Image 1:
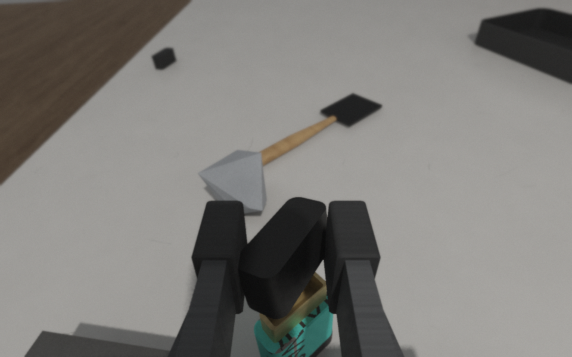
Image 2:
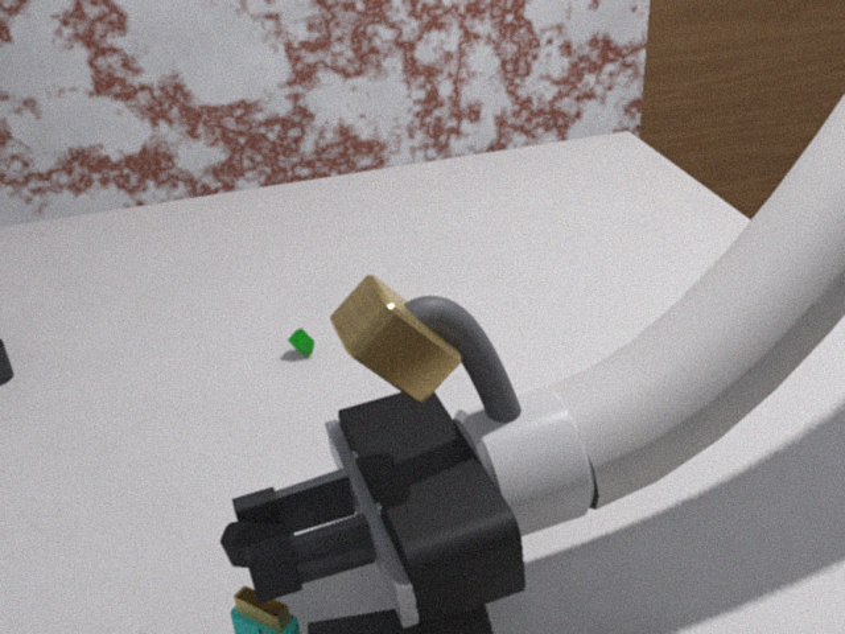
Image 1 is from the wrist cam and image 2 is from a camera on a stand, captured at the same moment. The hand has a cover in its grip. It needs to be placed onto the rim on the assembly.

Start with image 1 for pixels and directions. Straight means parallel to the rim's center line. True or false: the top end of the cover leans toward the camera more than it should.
False
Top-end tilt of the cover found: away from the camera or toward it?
The top end is tilted 9.3° away from the camera.
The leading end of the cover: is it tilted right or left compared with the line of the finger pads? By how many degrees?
right, 8.6°
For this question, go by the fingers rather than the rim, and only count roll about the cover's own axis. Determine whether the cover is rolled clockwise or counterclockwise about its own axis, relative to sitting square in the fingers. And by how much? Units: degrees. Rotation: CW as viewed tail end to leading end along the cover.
clockwise, 31.6°
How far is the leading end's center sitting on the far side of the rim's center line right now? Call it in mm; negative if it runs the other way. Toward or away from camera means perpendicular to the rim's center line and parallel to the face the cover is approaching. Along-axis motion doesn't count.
-5.3
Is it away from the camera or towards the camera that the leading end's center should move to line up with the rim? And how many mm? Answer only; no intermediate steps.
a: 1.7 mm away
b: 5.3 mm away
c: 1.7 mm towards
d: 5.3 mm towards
b
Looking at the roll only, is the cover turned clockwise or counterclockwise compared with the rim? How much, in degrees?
counterclockwise, 18.7°
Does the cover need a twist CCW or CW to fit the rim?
It needs an 18.7° twist CW.
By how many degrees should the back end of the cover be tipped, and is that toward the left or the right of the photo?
4.9°, toward the right.
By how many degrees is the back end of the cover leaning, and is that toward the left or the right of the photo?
4.9°, toward the left.
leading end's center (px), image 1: (291, 272)
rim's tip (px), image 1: (294, 298)
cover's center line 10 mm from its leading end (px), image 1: (285, 243)
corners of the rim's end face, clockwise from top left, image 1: (257, 314), (312, 269), (328, 283), (272, 331)
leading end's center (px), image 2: (265, 557)
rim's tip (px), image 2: (260, 601)
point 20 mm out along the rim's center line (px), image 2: (253, 566)
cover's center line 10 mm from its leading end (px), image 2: (258, 541)
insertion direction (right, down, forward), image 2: [0.05, 0.85, 0.53]
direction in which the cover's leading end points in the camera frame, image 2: [0.17, 0.76, 0.63]
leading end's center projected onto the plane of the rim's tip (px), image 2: (273, 597)
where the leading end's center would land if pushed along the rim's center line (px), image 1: (295, 314)
